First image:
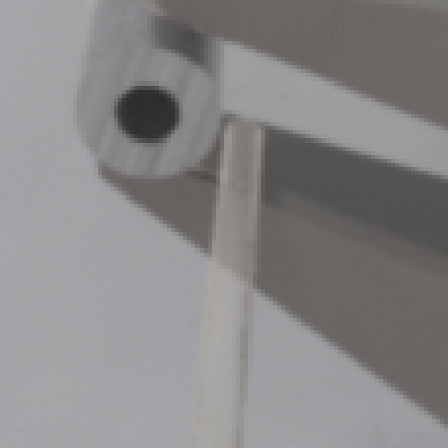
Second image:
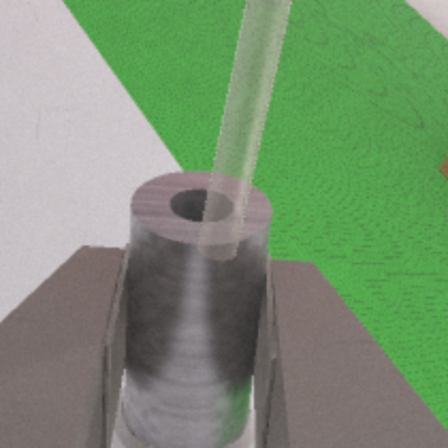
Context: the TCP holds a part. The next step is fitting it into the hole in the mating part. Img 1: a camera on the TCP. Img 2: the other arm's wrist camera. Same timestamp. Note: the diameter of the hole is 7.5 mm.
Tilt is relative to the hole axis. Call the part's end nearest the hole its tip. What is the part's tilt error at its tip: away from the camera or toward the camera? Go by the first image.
The tip is off by 7° away from the camera.

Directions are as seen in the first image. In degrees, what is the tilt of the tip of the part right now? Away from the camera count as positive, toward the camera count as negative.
+7°
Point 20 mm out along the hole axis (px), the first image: (137, 202)

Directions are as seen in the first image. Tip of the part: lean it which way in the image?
Left
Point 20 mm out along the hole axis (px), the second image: (213, 45)
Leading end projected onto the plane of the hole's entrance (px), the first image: (243, 130)
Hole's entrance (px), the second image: (201, 205)
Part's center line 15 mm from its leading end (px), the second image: (243, 120)
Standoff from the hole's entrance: 1.2 mm
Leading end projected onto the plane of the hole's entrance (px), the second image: (215, 259)
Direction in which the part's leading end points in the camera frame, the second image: [-0.19, 0.91, 0.37]

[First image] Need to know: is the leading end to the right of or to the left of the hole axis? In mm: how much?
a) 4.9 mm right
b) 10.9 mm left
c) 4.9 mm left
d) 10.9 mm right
d
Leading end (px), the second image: (216, 250)

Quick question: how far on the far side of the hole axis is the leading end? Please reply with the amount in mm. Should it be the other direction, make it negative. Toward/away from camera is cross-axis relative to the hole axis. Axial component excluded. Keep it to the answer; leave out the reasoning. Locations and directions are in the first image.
1.2

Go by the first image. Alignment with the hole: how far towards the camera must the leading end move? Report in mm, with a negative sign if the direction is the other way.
1.2
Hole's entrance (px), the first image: (147, 114)
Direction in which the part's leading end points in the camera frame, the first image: [0.01, -0.41, 0.91]
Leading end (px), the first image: (243, 135)
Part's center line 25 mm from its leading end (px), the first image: (235, 223)

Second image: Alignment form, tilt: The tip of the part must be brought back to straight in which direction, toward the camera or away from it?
The tip must be brought back 4° away from the camera.

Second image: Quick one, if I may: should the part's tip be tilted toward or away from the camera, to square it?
Away
